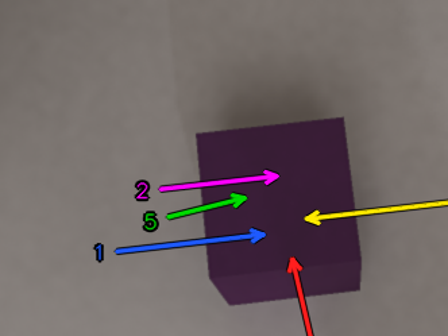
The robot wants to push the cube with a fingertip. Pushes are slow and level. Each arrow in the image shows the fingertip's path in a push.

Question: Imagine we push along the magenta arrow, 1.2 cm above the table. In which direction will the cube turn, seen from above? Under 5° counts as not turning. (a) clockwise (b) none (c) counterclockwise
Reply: a
